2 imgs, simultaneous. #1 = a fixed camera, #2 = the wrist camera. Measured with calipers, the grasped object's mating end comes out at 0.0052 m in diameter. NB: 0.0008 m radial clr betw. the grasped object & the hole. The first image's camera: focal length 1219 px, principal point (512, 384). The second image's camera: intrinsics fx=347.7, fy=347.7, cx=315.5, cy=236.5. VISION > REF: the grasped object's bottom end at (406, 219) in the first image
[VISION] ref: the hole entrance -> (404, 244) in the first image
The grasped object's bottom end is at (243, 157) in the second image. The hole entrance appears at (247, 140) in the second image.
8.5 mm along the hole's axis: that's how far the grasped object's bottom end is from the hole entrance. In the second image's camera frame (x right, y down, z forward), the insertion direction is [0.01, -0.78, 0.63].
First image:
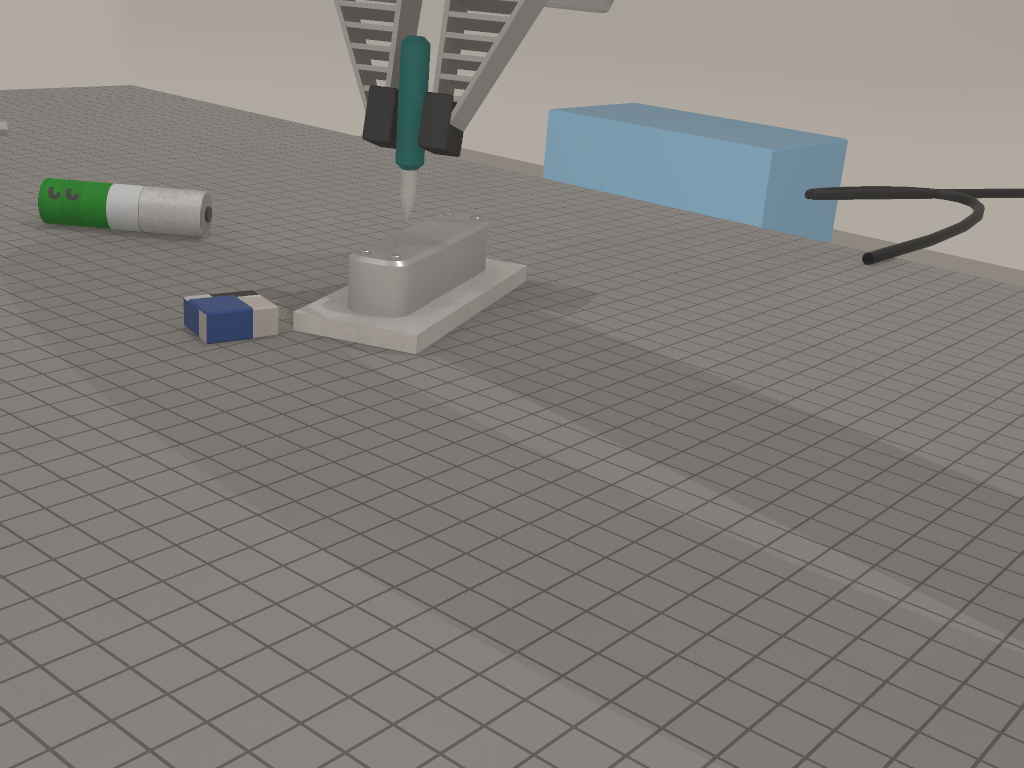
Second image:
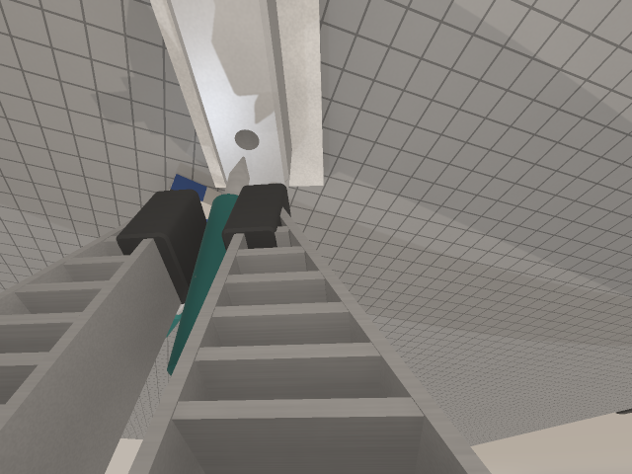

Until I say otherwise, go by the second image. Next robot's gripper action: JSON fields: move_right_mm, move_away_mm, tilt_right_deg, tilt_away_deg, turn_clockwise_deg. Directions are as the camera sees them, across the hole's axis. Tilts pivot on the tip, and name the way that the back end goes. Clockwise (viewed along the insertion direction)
{"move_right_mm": -0.1, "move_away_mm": 0.5, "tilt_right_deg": 0, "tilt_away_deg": 0, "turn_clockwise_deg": 0}
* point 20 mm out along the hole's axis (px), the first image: (407, 184)
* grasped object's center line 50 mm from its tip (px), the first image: (414, 63)
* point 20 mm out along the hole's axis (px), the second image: (236, 188)
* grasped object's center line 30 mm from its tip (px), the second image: (224, 246)
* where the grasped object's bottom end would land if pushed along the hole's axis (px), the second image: (247, 138)
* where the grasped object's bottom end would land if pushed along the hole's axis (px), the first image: (405, 244)
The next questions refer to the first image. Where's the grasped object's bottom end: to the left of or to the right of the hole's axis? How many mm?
right, 0.5 mm
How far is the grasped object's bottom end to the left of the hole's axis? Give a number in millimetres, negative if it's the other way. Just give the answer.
-0.5
